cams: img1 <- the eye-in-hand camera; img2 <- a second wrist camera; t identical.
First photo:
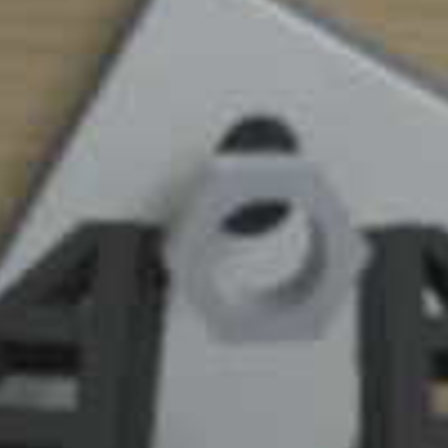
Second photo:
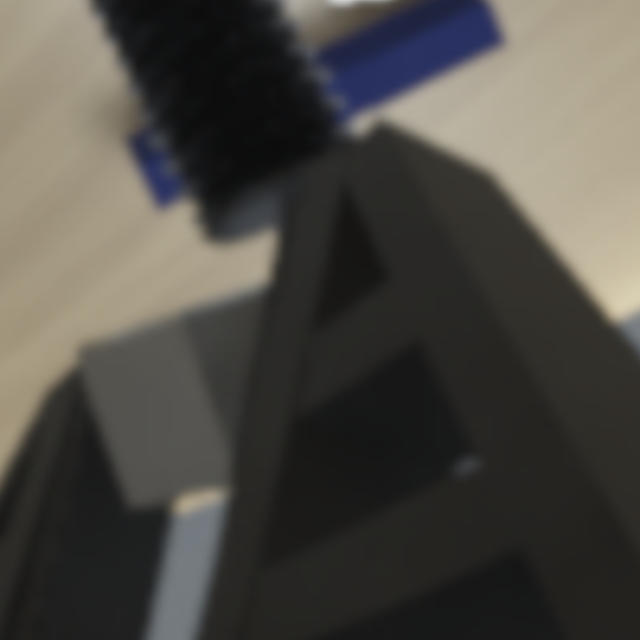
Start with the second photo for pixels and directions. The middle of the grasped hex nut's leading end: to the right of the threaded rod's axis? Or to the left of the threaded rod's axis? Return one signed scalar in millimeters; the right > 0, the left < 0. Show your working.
Leading end at (251, 287), threaded rod at (289, 205)
Gap along the axis ≈ 2.6 mm
Pushed straight on, it lands at (221, 230)
Its miss has a component of 72.1 px to the left
Scale that way ≈ 24.75 px/mm
Offset = 72.1 / 24.75 = 2.9 mm
So: -2.9
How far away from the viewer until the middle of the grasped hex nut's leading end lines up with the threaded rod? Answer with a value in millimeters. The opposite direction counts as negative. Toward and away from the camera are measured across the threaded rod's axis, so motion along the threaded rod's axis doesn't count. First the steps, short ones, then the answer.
Leading end at (251, 287), threaded rod at (289, 205)
Gap along the axis ≈ 2.6 mm
Pushed straight on, it lands at (221, 230)
Its miss has a component of 7.2 px toward the viewer
Scale that way ≈ 5.01 px/mm
Offset = 7.2 / 5.01 = 1.4 mm
So: 1.4
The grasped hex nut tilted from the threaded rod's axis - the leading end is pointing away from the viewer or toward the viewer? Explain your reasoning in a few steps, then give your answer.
If it were straight, the grasped hex nut would be seen about 80° from end-on
It's seen about 89° from end-on
Its back end leans 89 - 80 = 9° away from the viewer, so its leading end points toward the viewer
So: Toward
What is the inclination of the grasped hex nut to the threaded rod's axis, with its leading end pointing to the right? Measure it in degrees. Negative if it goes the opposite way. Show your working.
Leading end at (251, 287)
10 mm back along its center line: (339, 520)
If it were straight, that would be at (369, 510)
The difference has a component of 32.5 px to the left
At about 25.87 px/mm, that's 32.5 / 25.87 = 1.3 mm
Its back end leans asin(1.3 / 10) = 7° that way, so its leading end points to the right
So: 7
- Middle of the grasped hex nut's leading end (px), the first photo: (255, 237)
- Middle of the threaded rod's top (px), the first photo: (247, 190)
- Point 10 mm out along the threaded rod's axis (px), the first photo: (238, 214)
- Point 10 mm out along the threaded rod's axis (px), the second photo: (405, 419)
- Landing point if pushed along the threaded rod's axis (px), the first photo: (257, 230)
